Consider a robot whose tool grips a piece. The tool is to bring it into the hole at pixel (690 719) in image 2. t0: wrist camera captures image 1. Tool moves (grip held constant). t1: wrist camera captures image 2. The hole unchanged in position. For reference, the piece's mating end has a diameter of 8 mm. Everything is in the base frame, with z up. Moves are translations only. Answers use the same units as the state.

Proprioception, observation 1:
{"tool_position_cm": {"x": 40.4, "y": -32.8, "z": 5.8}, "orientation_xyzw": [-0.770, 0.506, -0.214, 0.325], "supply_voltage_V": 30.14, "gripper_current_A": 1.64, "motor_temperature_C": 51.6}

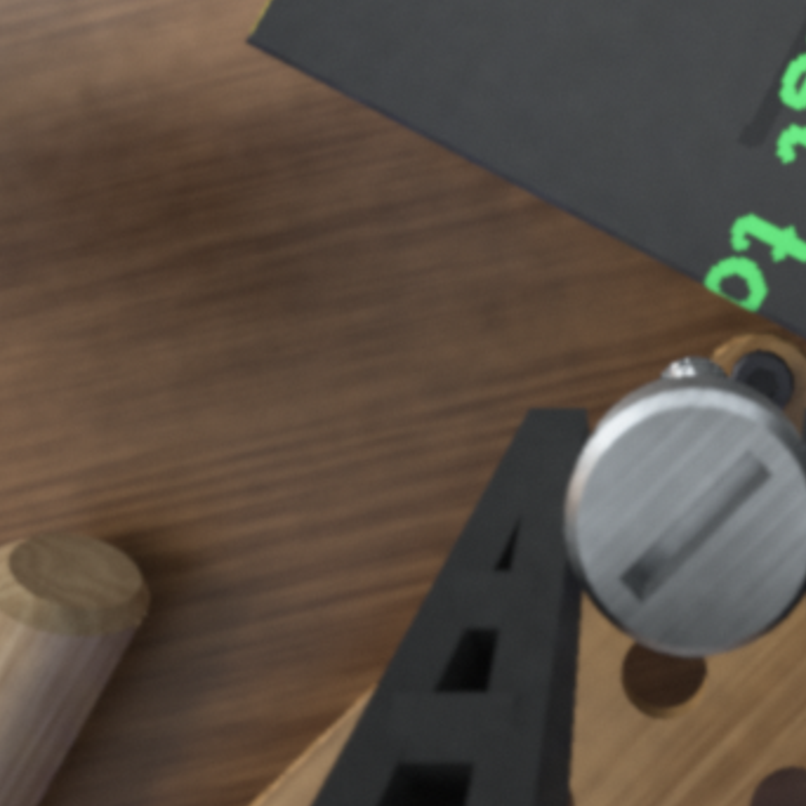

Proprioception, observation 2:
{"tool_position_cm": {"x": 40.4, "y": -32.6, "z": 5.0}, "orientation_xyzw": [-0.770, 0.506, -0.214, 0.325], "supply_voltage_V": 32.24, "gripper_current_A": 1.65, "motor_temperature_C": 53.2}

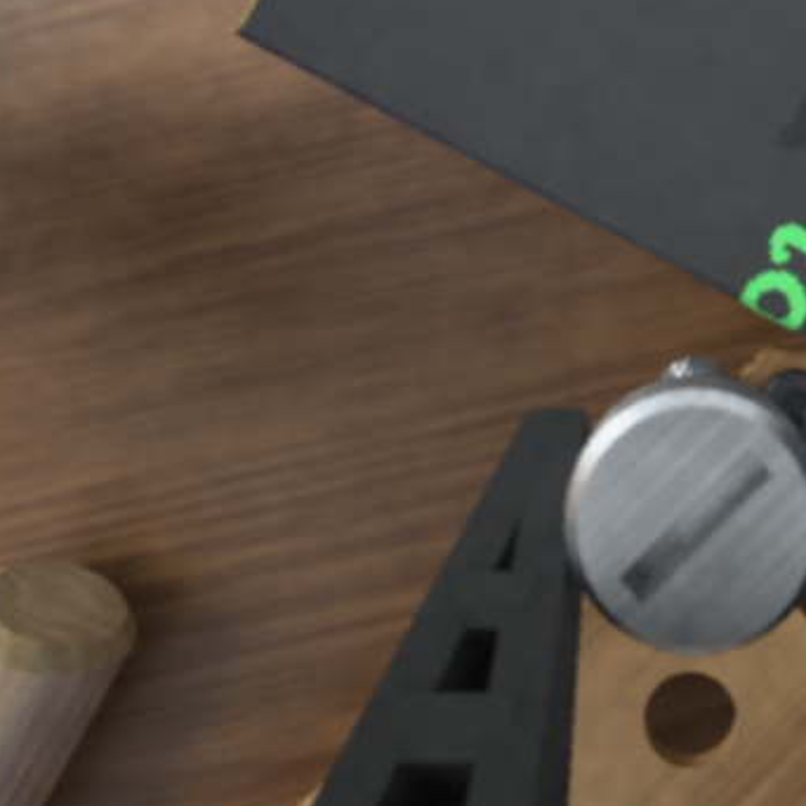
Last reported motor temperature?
53.2 C
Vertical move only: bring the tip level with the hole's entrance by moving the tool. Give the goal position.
{"x": 40.4, "y": -32.6, "z": 5.0}
